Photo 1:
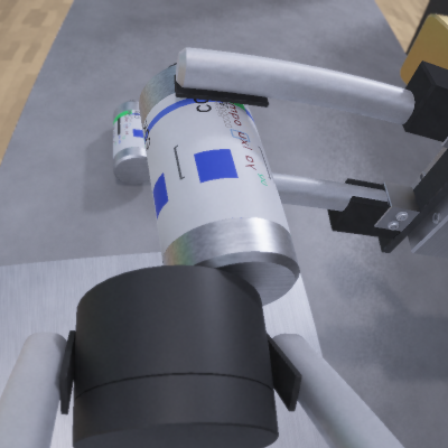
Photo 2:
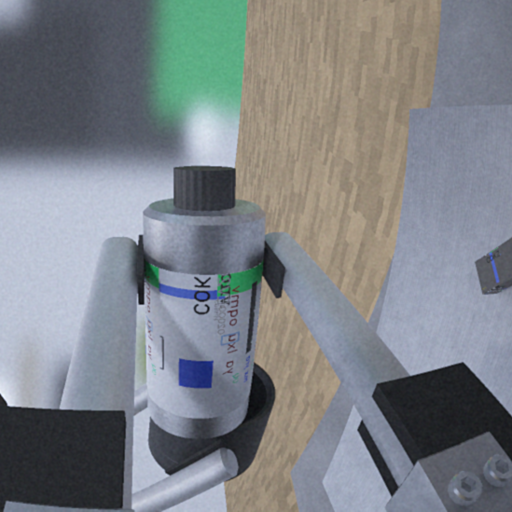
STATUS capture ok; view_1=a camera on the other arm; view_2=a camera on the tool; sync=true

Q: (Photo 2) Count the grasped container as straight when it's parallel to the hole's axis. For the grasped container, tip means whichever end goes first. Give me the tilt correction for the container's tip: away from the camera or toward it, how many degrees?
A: Away from the camera, 3°

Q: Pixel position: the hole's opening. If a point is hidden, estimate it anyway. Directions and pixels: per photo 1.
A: (169, 315)

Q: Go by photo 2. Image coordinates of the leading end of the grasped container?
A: (197, 408)

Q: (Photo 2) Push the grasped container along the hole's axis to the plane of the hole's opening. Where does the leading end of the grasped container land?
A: (196, 413)

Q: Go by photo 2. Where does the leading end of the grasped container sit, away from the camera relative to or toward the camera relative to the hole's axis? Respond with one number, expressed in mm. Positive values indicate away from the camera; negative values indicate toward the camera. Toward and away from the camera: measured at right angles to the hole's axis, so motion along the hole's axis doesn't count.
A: -20.3

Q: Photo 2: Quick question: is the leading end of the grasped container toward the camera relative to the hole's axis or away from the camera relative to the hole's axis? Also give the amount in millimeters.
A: Toward, 20.3 mm

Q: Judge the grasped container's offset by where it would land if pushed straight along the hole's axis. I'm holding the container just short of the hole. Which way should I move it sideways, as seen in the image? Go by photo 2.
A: Right.

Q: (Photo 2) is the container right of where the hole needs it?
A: no

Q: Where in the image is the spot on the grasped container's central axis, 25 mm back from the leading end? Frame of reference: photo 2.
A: (200, 357)

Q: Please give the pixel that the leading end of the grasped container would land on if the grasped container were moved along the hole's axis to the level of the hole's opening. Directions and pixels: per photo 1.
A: (236, 299)

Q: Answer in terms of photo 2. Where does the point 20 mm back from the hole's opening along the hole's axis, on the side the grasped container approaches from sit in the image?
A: (221, 349)

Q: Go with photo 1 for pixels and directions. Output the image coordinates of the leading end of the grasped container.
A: (235, 291)

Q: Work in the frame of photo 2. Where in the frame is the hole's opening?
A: (215, 384)

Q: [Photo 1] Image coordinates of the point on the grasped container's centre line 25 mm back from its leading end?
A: (220, 219)

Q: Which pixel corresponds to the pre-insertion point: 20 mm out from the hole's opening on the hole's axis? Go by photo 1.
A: (165, 260)

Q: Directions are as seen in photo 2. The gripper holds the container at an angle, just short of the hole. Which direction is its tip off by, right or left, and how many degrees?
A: Right, 5 degrees
